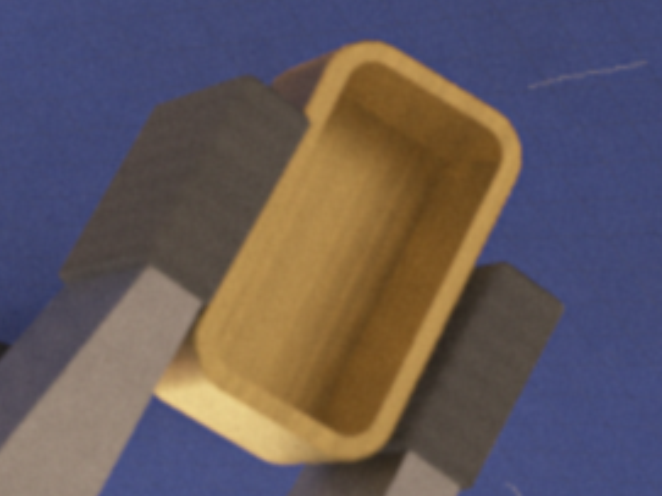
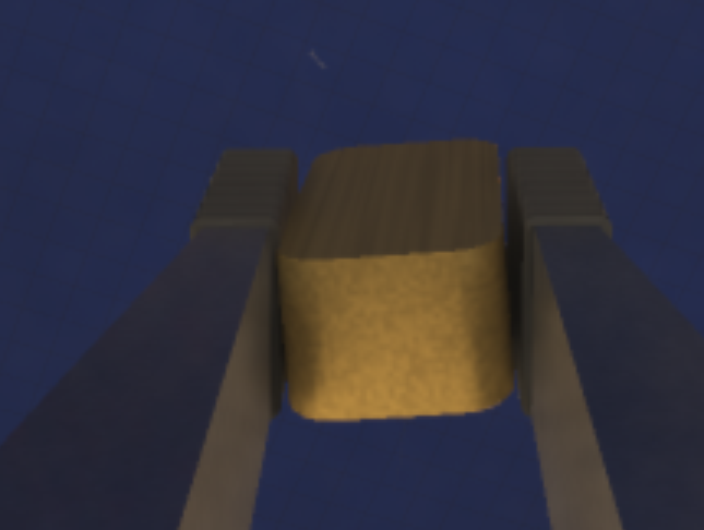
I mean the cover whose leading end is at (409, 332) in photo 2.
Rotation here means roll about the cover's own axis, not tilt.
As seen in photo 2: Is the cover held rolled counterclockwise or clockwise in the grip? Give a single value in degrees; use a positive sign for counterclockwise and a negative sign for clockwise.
-3
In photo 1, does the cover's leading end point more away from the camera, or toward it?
Toward
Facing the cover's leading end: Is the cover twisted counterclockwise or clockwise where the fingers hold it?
Counterclockwise
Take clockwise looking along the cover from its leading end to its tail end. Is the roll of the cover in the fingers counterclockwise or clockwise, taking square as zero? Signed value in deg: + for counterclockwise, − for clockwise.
3
